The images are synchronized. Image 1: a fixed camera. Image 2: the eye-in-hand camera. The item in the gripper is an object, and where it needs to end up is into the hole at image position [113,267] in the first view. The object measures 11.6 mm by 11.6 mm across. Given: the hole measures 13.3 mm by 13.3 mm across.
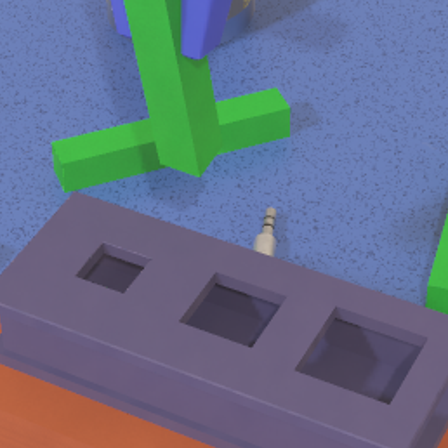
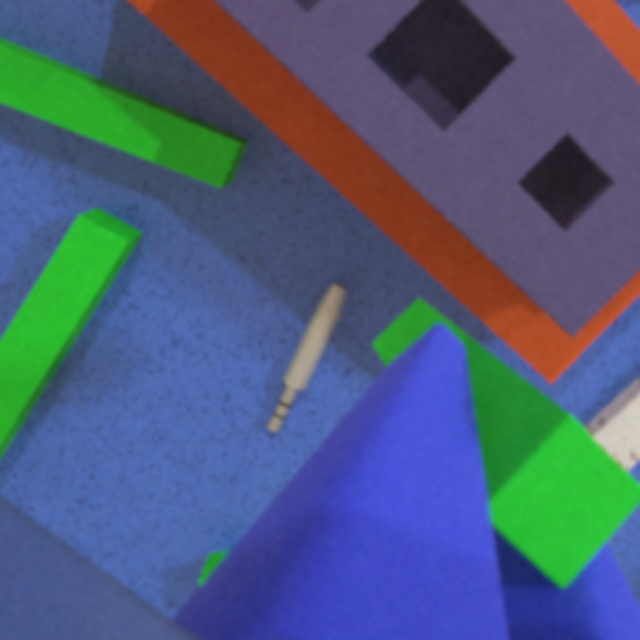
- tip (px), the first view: (191,155)
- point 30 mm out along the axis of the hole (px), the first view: (105,169)
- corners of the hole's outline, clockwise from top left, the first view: (103,242), (151,258), (123,293), (74,275)
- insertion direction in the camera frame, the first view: [0.04, 0.75, 0.66]
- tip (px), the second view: (417,341)
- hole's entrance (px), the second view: (566,183)
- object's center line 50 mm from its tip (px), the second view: (491,421)
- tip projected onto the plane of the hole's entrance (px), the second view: (417,333)
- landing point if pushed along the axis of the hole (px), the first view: (192,171)
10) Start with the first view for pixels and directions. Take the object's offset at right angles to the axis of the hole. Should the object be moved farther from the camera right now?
No
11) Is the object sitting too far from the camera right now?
Yes
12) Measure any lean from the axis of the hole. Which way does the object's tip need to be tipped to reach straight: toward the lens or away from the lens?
Toward the lens, by 8°.
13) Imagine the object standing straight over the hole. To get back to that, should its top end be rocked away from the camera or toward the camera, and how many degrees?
Away from the camera, 8 degrees.
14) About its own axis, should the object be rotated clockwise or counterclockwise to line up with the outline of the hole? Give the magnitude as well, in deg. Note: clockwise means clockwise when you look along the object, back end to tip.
counterclockwise, 3 deg
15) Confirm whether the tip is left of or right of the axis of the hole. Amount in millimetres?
right, 20.5 mm
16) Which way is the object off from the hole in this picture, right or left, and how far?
Right, 20.5 mm
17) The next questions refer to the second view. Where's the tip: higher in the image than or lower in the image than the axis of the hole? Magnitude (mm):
lower, 27.5 mm
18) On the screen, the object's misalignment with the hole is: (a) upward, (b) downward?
(b) downward
